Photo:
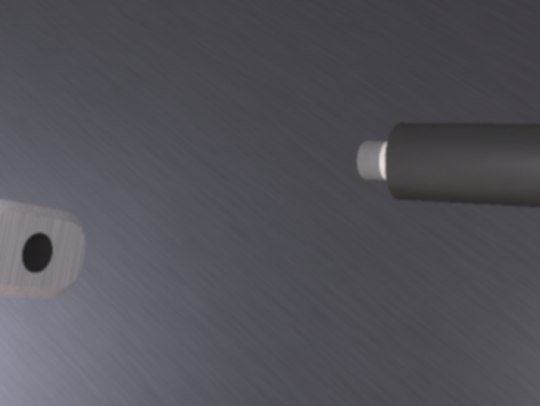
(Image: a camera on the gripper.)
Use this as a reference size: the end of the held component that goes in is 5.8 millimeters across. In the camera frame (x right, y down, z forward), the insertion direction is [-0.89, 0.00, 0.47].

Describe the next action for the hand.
Shift the held component 17.8 mm toward the bottom of the picture and 12.3 mm to the near side. Then slide it straight in.
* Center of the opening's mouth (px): (37, 252)
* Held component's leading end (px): (365, 159)
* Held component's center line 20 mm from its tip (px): (495, 164)
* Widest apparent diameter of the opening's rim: 41 px
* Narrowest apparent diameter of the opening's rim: 30 px
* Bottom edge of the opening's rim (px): (35, 273)
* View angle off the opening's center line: 44°
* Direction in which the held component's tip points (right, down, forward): [-0.89, 0.00, 0.47]
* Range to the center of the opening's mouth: 14.7 cm
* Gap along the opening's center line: 52.0 mm
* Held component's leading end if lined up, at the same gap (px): (317, 283)
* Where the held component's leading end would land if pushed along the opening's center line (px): (102, 151)
